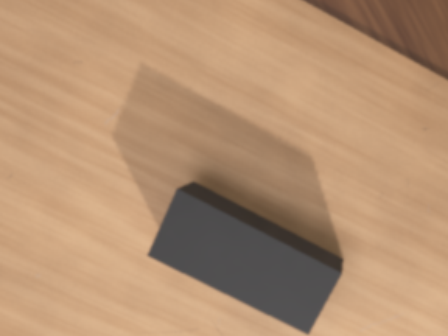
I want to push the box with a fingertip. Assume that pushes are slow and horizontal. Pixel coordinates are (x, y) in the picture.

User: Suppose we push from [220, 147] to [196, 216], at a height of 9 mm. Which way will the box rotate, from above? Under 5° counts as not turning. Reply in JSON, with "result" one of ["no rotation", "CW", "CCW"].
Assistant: {"result": "CCW"}

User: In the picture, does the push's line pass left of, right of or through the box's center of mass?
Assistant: Left of it

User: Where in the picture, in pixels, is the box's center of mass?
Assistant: [250, 257]
